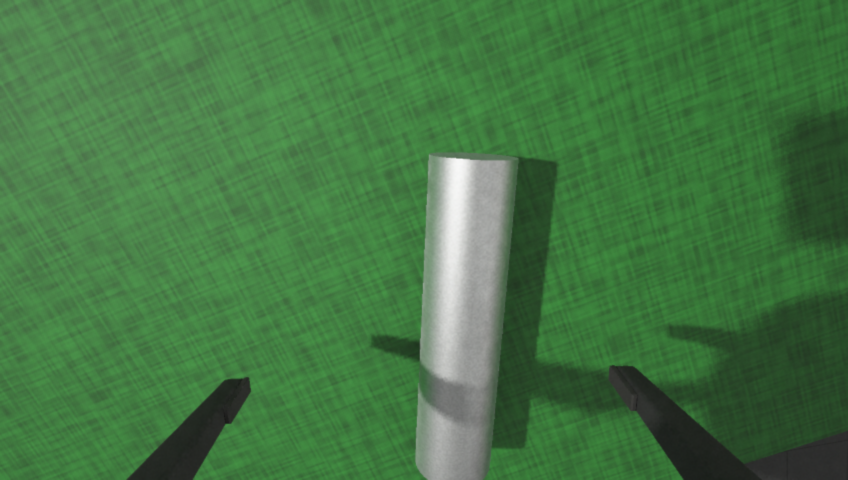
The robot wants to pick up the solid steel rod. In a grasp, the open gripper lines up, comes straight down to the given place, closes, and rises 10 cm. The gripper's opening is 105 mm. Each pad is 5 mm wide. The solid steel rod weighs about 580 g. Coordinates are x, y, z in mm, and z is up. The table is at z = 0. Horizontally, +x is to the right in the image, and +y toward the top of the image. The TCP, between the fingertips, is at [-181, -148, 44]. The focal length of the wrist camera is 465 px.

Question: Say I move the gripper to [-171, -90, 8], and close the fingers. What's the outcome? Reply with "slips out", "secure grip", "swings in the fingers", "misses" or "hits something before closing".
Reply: swings in the fingers

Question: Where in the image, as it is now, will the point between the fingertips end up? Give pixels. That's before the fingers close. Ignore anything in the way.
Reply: [460, 165]

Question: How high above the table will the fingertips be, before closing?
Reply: 8 mm

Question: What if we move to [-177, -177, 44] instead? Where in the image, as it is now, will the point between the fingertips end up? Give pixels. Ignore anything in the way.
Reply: [442, 460]

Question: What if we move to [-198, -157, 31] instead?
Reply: [376, 382]
